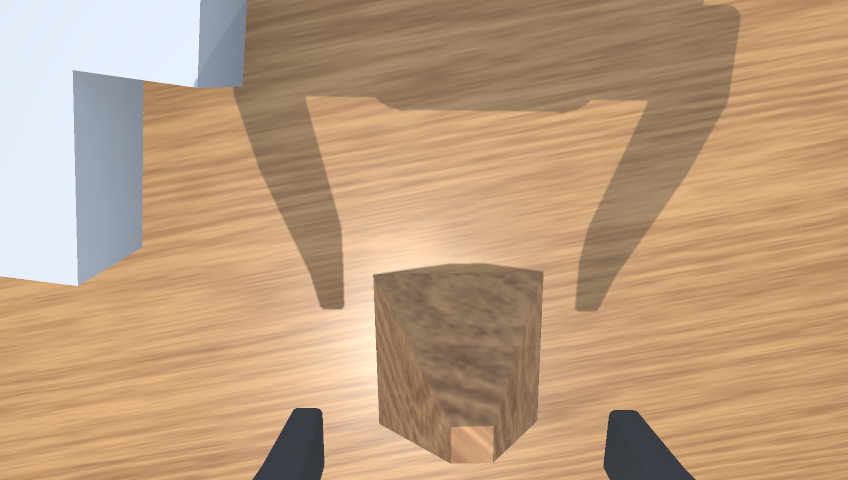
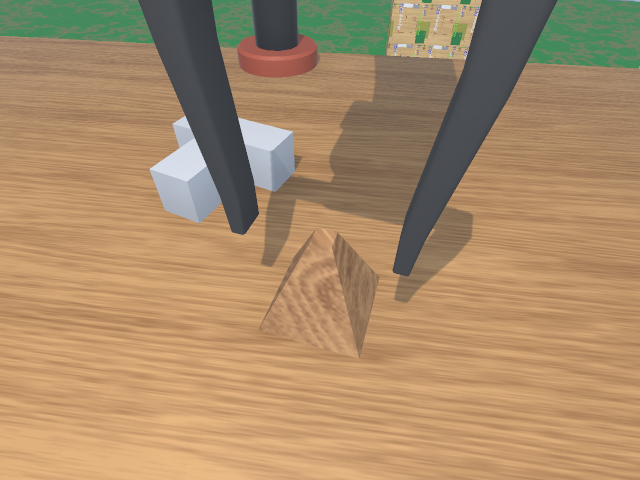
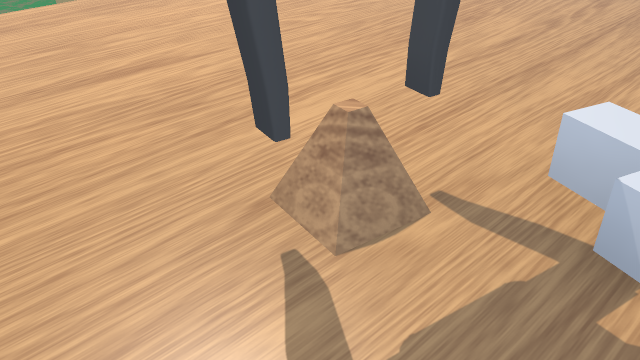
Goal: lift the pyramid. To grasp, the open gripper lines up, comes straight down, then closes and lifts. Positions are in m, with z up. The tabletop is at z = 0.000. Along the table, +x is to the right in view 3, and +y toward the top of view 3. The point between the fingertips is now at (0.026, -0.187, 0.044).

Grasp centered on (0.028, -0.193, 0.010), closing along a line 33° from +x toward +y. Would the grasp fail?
No
